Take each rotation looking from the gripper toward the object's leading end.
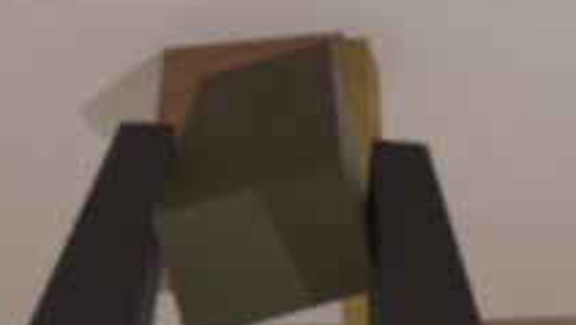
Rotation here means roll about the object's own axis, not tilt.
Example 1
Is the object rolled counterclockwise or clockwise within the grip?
Counterclockwise
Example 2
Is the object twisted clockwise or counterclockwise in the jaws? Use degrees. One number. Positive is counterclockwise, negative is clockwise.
+20
